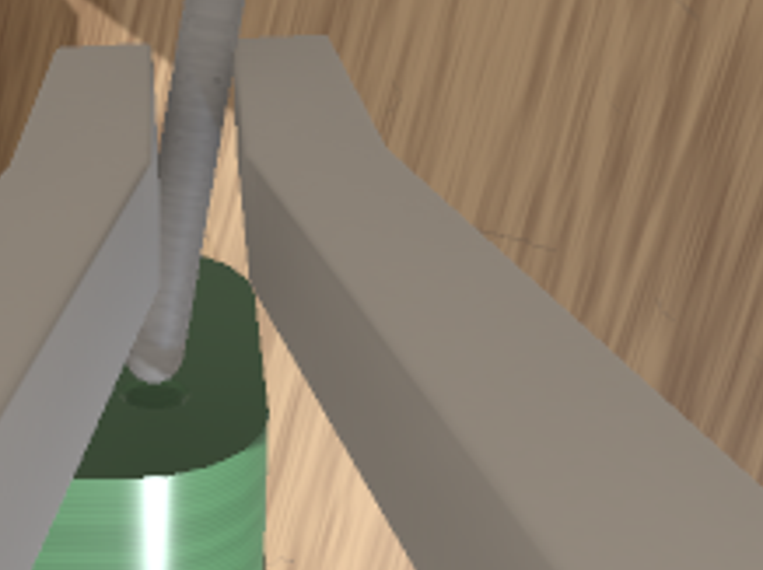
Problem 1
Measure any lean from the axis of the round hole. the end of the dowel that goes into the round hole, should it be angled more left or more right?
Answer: right

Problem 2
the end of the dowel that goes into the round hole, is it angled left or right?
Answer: left

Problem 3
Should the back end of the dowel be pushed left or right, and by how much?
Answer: Left, 9°

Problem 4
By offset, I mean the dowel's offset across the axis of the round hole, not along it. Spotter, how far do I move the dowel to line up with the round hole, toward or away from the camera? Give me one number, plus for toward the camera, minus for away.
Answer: -6.0 mm

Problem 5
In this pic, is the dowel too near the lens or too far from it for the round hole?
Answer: Too near

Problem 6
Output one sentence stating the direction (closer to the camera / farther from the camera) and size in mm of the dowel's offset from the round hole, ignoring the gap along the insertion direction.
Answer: The dowel is 6.0 mm closer to the camera.

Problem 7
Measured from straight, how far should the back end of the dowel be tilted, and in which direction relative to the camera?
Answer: 10°, toward the camera
